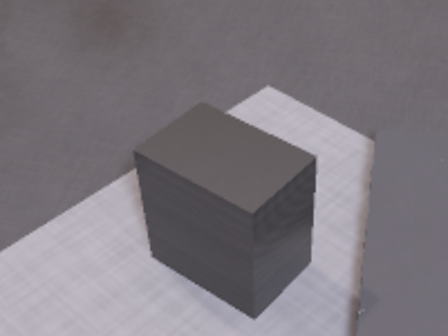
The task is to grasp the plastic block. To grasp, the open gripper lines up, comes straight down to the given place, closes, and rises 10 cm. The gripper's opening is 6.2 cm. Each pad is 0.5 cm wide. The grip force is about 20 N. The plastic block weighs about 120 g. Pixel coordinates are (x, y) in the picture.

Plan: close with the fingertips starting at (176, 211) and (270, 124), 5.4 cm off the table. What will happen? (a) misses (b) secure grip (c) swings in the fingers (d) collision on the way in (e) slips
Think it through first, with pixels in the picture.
Way in: clear.
The fingers overlap it by 0.6 cm from their tips.
Width at the pads: 3.9 cm
Once gripped, the pads press on it head-on.
Weight: about 120 g
Center of mass: (228, 210), 0.1 cm horizontally from the middle of where it's gripped
The pads can hold that.
Answer: b
